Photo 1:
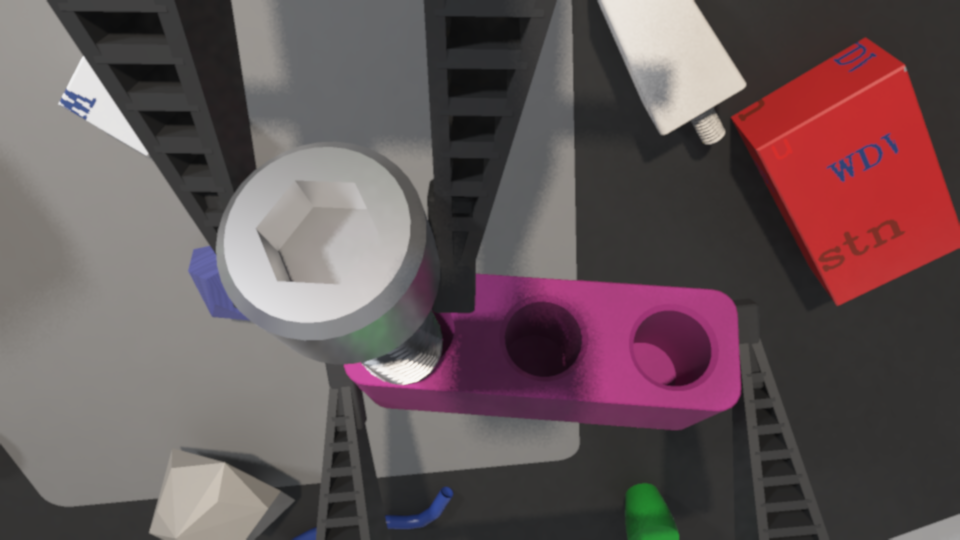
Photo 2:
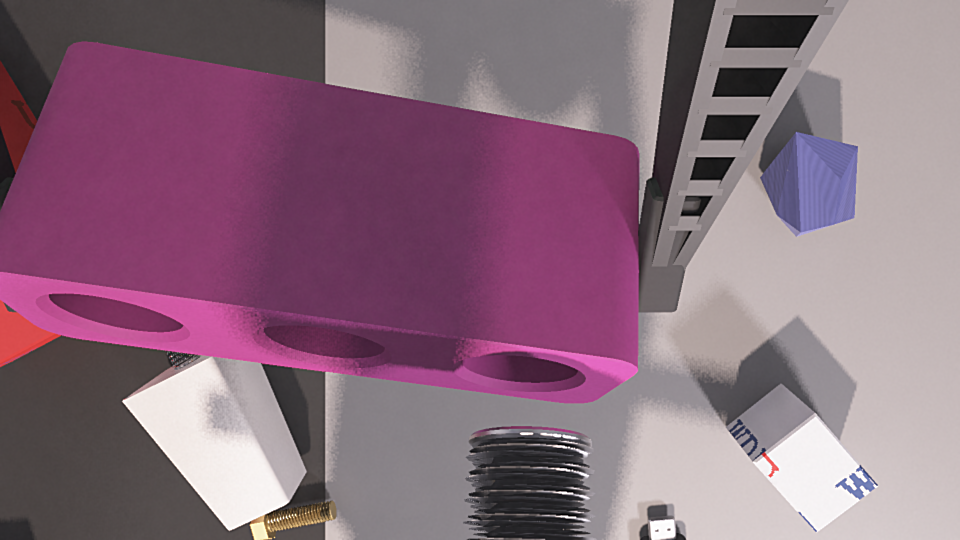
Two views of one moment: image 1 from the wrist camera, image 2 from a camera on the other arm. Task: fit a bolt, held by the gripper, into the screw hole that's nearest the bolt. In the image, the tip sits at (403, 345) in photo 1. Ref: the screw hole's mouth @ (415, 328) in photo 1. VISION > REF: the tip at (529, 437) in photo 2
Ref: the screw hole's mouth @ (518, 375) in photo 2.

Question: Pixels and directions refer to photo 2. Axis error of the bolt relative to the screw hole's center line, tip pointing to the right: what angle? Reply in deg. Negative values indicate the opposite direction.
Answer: -3.2
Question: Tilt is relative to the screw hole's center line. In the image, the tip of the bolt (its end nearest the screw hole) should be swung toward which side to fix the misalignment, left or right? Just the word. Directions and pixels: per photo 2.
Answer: right
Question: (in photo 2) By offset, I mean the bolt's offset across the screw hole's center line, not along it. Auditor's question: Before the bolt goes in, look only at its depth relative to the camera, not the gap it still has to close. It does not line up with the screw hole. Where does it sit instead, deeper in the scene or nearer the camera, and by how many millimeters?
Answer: Nearer the camera, 7.0 mm
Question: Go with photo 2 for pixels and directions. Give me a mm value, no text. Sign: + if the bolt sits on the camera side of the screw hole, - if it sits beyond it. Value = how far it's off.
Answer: 7.0
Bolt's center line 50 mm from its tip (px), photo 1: (355, 281)
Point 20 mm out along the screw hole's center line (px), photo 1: (407, 306)
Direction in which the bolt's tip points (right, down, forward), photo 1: [0.06, 0.32, 0.94]
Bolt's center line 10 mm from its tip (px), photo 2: (529, 504)
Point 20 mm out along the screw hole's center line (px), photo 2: (509, 495)
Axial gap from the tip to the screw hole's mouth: 11.7 mm
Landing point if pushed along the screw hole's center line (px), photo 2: (534, 365)
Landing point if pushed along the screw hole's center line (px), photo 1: (408, 355)
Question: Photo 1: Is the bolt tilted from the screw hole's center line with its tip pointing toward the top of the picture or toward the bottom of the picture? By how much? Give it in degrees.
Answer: Up, 0.4°
